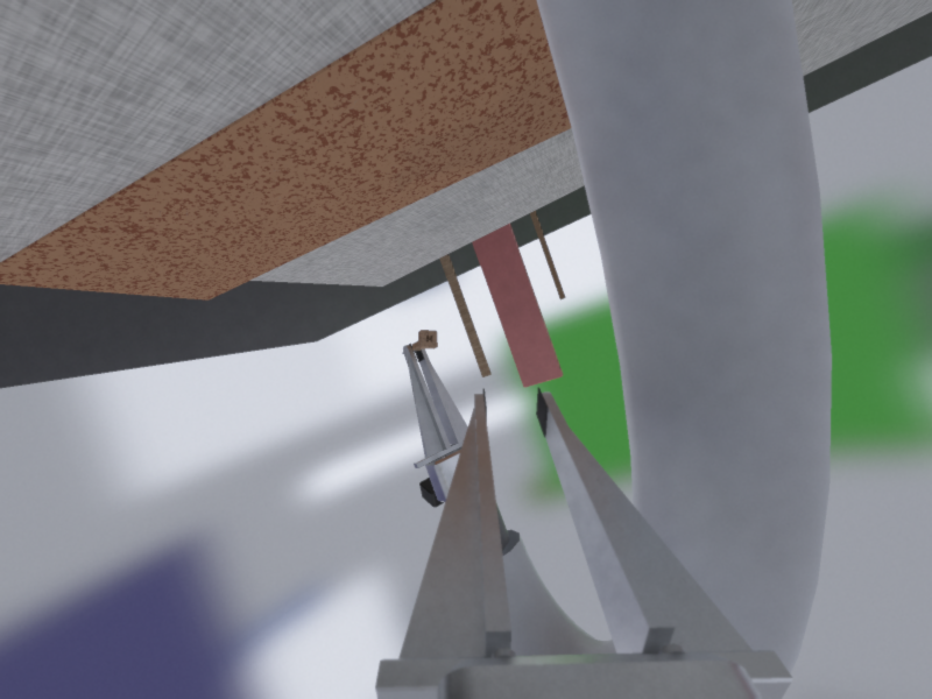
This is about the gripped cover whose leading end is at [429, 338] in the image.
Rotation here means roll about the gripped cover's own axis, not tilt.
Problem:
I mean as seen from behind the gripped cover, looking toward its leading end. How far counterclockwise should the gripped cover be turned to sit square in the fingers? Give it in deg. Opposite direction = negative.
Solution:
-18

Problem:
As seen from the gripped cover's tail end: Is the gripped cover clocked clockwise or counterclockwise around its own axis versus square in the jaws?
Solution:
Counterclockwise

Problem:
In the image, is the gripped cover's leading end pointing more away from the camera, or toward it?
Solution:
Toward

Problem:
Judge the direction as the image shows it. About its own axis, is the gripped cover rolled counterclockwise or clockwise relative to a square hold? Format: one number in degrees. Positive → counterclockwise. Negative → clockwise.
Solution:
-18

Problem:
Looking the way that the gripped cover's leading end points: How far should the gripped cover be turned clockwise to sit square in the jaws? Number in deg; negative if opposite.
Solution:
+18
